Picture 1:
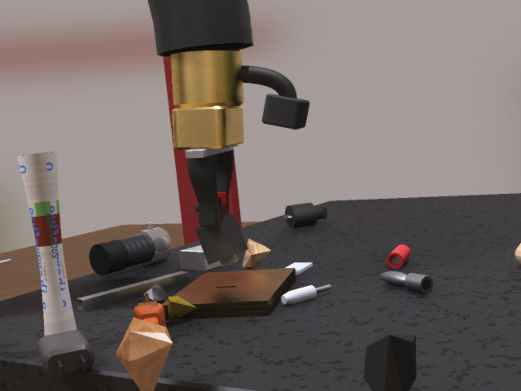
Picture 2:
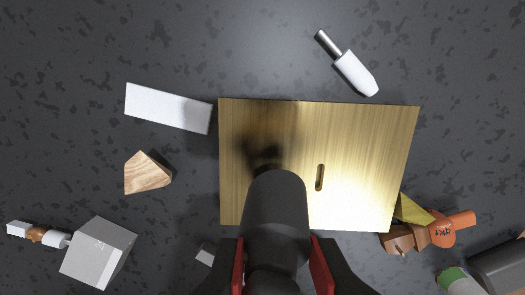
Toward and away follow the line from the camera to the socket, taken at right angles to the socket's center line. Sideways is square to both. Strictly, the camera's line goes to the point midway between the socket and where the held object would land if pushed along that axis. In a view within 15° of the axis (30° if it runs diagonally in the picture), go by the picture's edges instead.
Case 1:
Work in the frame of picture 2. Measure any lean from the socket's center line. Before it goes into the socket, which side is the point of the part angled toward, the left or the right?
It's angled toward the right.

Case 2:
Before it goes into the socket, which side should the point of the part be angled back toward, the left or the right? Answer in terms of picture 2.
It should be angled back toward the left.

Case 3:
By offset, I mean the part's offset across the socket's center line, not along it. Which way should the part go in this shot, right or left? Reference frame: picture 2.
It should go right.

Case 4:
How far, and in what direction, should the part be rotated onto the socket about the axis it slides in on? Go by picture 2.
16 degrees counterclockwise

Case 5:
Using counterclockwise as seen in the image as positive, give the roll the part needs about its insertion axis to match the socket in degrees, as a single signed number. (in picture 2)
16

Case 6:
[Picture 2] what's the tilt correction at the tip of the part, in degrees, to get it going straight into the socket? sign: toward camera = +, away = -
-14°

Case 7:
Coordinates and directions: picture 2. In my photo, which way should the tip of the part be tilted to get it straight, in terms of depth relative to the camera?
Away from the camera

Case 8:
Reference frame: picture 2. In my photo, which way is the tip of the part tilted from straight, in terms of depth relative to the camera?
Toward the camera

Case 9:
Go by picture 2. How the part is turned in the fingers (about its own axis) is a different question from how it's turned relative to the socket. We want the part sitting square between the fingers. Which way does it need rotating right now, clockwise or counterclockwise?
It needs rotating counterclockwise, by 17°.

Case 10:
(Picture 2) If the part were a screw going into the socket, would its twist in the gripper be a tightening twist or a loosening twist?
It would be a tightening twist of 17 degrees.

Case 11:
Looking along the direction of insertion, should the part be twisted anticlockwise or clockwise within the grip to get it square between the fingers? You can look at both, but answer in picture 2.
anticlockwise
